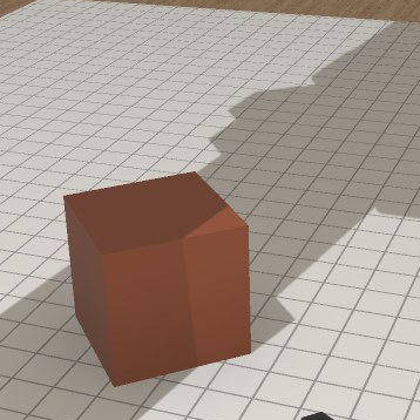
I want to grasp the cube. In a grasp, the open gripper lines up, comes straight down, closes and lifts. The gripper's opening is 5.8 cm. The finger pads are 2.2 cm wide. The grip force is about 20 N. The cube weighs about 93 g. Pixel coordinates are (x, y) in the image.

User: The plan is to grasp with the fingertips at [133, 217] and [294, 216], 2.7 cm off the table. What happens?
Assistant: It slips out as the fingers close.
